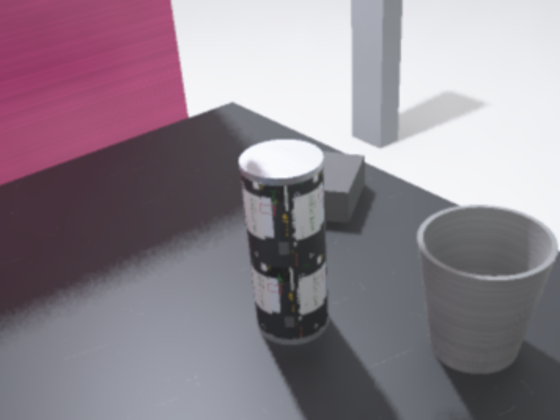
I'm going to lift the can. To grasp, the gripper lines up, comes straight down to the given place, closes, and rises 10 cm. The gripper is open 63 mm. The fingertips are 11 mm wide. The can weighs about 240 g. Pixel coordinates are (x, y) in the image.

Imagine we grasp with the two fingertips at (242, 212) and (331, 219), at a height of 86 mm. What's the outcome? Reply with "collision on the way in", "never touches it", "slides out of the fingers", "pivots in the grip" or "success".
success
